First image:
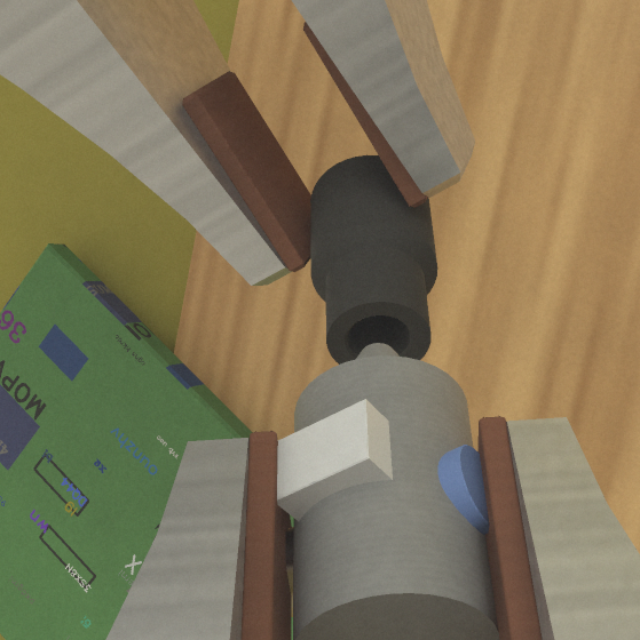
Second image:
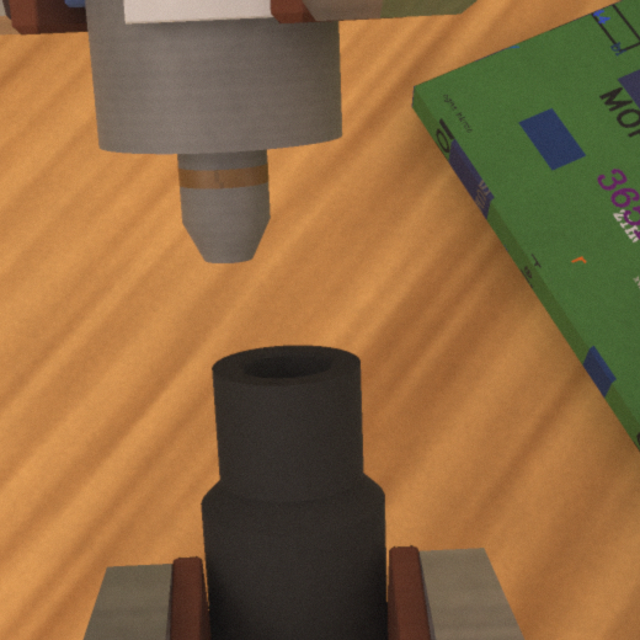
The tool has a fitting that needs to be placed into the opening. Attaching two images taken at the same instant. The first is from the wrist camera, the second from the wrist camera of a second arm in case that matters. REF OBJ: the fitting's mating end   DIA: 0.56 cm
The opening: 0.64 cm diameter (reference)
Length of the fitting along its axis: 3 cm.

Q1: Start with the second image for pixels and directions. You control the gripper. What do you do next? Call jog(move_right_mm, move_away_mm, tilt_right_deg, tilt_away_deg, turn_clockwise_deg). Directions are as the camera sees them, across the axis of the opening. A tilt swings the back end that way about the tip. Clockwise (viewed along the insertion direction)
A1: jog(3.4, 6.0, 0, 0, 0)
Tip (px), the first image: (377,355)
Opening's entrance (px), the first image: (379,340)
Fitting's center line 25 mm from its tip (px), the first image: (393,593)
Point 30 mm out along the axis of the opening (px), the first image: (396,598)
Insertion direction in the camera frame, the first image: [-0.07, -0.71, 0.70]
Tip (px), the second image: (228,258)
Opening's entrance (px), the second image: (286,364)
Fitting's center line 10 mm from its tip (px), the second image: (218,95)
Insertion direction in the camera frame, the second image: [0.04, 0.94, 0.33]
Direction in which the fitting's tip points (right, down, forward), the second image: [0.04, 0.94, 0.33]
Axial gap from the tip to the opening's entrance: 8.8 mm
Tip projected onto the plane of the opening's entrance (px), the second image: (237,391)
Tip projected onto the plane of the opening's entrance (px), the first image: (373,289)
